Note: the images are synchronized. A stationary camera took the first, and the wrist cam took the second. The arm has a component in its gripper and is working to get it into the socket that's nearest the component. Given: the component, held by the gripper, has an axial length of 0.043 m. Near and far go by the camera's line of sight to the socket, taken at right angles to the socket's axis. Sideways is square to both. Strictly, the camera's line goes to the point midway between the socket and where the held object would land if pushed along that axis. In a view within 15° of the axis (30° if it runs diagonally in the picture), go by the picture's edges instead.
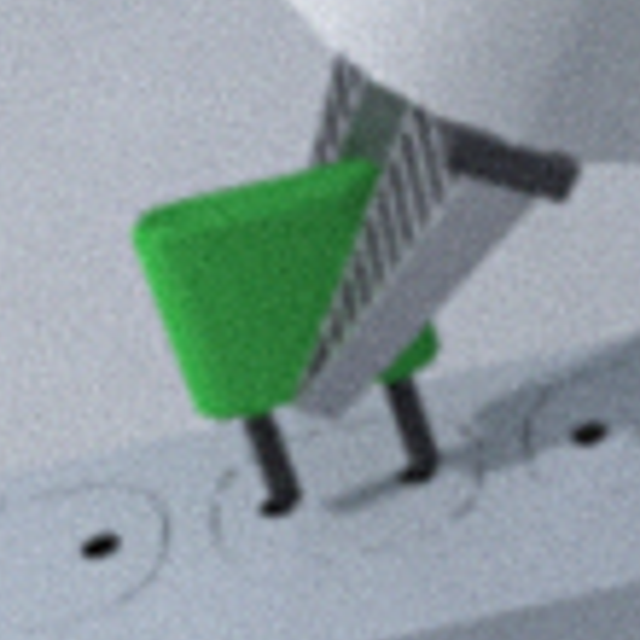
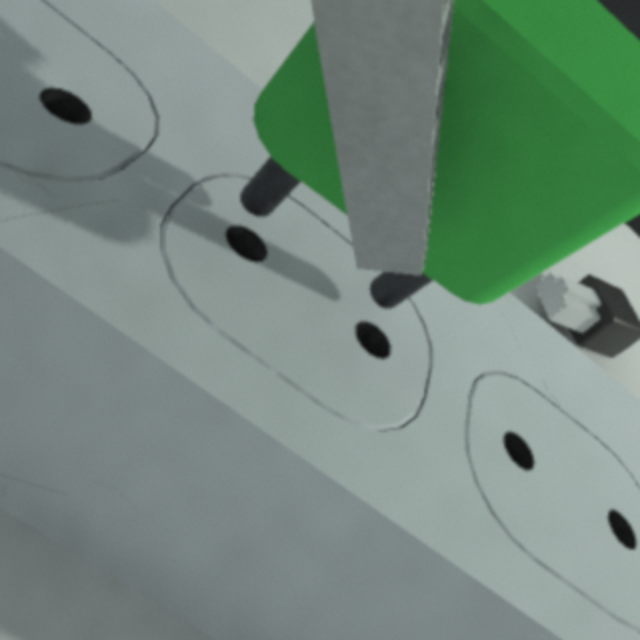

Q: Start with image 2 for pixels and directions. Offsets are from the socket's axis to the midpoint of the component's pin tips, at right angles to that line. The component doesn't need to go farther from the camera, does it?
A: No, it doesn't.

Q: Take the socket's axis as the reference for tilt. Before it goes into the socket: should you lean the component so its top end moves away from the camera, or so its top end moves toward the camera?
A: away

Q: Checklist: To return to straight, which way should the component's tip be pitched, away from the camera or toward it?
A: The tip should be pitched 18° toward the camera.

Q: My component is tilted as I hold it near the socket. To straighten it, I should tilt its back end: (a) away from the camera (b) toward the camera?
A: a

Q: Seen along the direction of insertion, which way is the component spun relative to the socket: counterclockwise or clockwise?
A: It's spun counterclockwise.

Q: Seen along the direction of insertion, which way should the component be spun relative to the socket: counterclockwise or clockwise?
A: It should be spun clockwise.

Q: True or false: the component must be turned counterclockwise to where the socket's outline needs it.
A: False

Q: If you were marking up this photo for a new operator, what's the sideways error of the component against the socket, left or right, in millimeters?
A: Left, 2.7 mm
